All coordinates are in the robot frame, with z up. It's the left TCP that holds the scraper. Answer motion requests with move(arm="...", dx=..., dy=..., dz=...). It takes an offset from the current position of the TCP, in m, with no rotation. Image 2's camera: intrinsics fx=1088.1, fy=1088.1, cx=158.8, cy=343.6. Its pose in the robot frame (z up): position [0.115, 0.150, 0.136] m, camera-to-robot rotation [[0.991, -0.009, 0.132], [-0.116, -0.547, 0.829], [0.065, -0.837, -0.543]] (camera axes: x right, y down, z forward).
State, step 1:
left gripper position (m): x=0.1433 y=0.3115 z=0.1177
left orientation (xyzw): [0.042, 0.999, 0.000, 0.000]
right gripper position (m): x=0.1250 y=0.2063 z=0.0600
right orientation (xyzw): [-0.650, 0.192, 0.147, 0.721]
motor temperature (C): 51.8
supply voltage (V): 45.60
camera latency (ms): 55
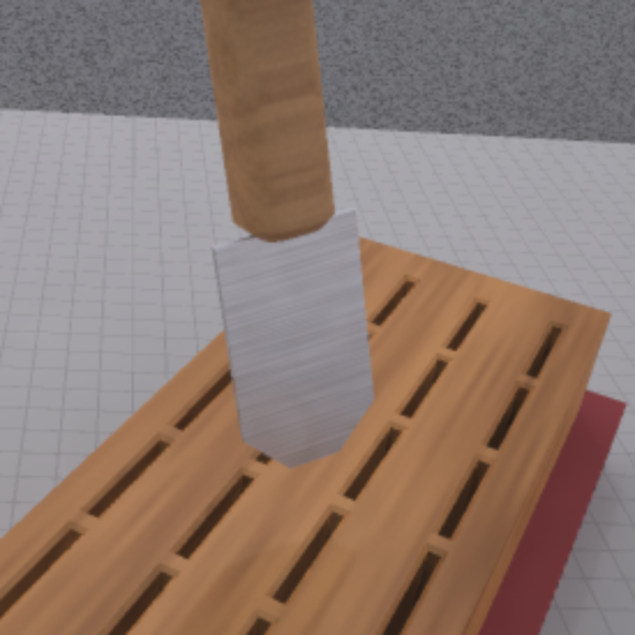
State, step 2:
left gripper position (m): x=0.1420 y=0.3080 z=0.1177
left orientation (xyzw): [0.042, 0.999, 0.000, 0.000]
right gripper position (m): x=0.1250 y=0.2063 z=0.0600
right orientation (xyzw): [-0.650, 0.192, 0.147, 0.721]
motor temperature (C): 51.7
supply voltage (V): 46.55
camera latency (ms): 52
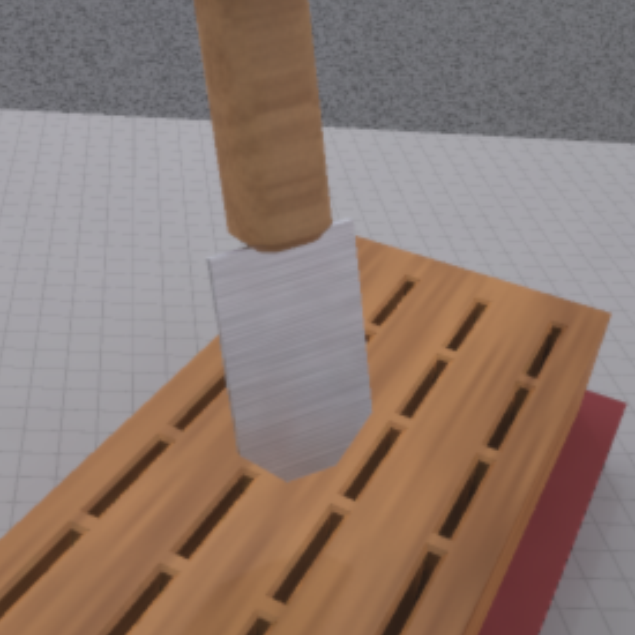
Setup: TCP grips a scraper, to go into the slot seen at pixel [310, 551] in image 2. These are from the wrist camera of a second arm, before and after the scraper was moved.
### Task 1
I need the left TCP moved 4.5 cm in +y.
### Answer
move(arm="left", dx=0.0000, dy=0.0450, dz=0.0000)
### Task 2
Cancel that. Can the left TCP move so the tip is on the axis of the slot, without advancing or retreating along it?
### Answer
move(arm="left", dx=-0.0001, dy=-0.0070, dz=0.0000)
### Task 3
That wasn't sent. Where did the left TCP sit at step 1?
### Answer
x=0.1433 y=0.3115 z=0.1177
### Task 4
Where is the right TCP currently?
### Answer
x=0.1250 y=0.2063 z=0.0600
